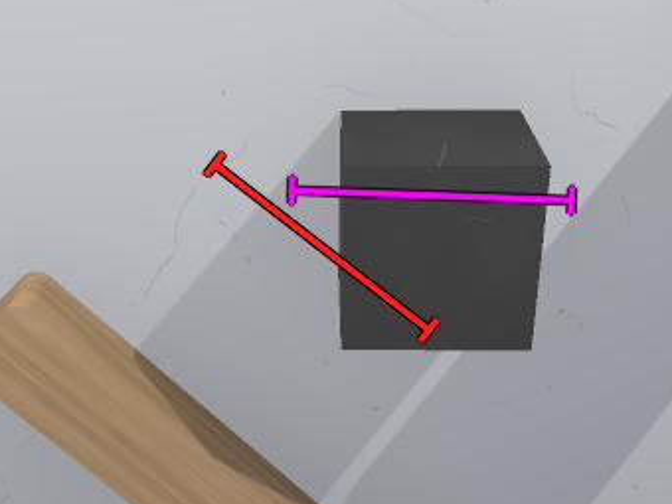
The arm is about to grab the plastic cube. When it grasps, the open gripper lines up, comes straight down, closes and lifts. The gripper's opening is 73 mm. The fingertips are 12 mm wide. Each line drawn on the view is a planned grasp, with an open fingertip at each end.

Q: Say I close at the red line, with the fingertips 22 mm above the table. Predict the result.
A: A finger hits the plastic cube on the way in.
